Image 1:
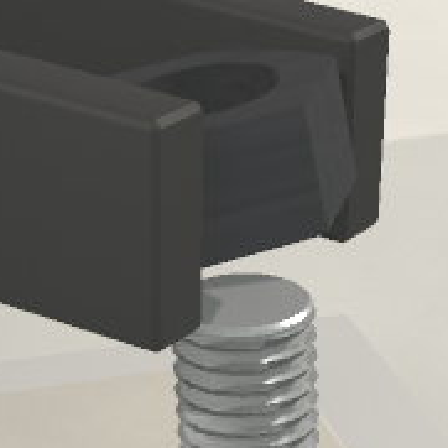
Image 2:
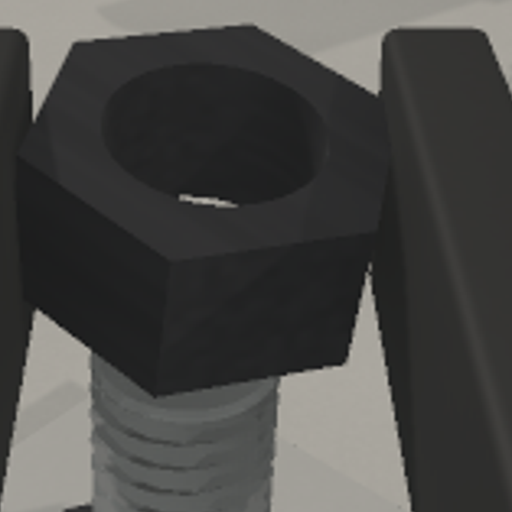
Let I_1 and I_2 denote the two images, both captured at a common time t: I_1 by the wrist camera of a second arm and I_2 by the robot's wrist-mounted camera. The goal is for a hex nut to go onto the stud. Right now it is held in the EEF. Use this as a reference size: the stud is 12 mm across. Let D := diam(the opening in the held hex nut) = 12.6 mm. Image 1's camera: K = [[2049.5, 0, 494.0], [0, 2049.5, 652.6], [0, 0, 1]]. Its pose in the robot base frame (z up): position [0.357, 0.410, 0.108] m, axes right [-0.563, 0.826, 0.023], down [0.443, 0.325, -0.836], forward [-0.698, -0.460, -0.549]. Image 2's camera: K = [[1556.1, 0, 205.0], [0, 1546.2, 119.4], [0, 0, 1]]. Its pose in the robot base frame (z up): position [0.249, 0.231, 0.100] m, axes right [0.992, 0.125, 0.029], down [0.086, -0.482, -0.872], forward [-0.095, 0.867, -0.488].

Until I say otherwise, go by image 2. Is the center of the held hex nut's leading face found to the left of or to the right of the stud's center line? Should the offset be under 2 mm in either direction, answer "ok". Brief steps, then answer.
Leading end at (197, 266), stud at (186, 353)
Gap along the axis ≈ 7.1 mm
Pushed straight on, it lands at (194, 361)
Its miss has a component of 8.1 px right
Scale that way ≈ 16.36 px/mm
Offset = 8.1 / 16.36 = 0.5 mm
Answer: ok
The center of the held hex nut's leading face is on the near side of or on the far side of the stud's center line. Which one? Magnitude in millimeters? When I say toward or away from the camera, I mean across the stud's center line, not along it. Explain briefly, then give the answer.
Image 2: leading end at (197, 266), stud at (186, 353)
Image 1: leading end at (226, 216), stud at (242, 299)
Let g be the gap along the axis, d the offset away from image 2's camera, and s the offset to the right in image 2
s ≈ 0.5 mm
In image 2 it looks 5.1 mm out along the axis: 0.79 g + 0.61 d = 5.1
In image 1 it looks 6.5 mm out along the axis: 0.92 g - 0.23 d - 0.33 s = 6.5
Solving: g = 7.1 mm, d = -0.8 mm
Answer: 0.8 mm to the near side
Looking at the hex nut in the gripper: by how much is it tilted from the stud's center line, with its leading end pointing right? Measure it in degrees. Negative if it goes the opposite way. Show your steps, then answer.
Leading end at (197, 266)
10 mm back along its center line: (215, 133)
If it were straight, that would be at (201, 118)
The difference has a component of 13.6 px right
At about 18.13 px/mm, that's 13.6 / 18.13 = 0.8 mm
Its top leans asin(0.8 / 10) = 5° that way, so its leading end points left
Answer: -5
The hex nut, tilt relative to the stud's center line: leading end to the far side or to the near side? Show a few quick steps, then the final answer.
Leading end at (197, 266)
10 mm back along its center line: (215, 133)
If it were straight, that would be at (201, 118)
The difference has a component of 12.4 px to the near side
At about 8.86 px/mm, that's 12.4 / 8.86 = 1.4 mm
Its top leans asin(1.4 / 10) = 8° that way, so its leading end points to the far side
Answer: Far side
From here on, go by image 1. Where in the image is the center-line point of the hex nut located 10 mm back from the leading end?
(199, 93)
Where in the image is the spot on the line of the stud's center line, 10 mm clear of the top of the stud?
(236, 180)
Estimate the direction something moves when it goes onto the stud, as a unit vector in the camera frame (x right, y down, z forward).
[-0.02, 0.84, 0.55]
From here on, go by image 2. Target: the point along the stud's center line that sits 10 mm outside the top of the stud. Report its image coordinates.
(190, 217)
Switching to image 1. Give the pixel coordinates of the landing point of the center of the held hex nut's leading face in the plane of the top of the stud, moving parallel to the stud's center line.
(230, 299)
